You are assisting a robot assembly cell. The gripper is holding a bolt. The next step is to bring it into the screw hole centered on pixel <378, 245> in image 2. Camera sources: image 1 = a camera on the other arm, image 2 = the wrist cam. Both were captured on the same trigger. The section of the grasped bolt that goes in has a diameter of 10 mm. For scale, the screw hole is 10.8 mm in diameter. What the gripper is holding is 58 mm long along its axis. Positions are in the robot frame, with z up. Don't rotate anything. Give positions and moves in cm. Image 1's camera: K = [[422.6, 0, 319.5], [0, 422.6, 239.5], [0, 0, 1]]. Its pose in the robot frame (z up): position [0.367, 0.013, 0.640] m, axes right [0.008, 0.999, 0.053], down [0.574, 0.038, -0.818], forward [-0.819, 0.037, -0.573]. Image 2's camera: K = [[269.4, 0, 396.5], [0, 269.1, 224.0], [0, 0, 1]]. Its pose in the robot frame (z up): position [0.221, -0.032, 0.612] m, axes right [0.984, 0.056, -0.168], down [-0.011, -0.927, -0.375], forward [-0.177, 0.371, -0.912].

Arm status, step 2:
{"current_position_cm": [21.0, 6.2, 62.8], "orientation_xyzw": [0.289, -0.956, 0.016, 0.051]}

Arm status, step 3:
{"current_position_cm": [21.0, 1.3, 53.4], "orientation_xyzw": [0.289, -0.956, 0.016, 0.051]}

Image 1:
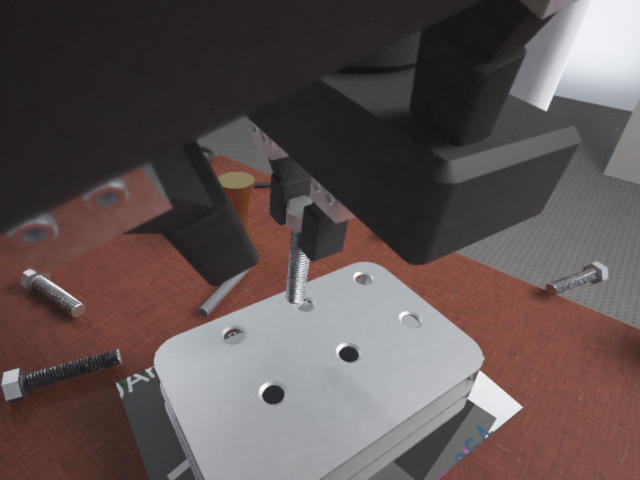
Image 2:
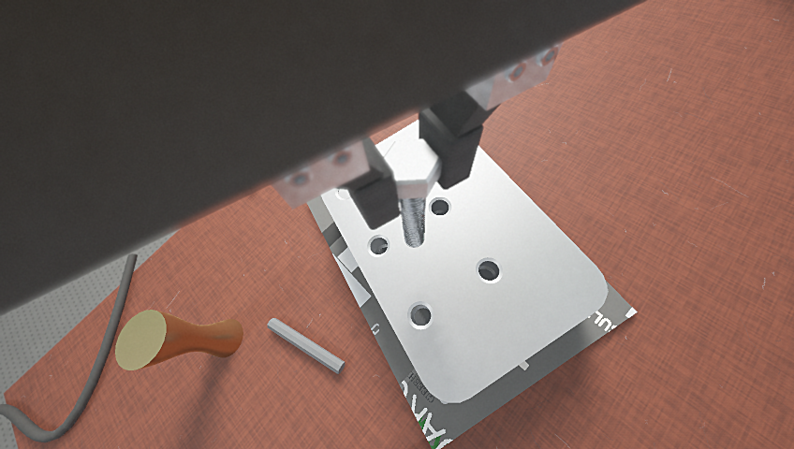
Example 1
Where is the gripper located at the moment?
[21.0, 1.3, 53.4]
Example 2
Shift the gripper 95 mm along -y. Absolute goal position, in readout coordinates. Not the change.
[21.0, -8.2, 53.4]
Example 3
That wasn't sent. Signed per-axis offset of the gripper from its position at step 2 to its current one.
[0.0, -4.9, -9.4]
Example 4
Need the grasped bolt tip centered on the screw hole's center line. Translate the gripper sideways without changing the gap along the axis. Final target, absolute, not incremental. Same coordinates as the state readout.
[18.6, 1.8, 53.4]
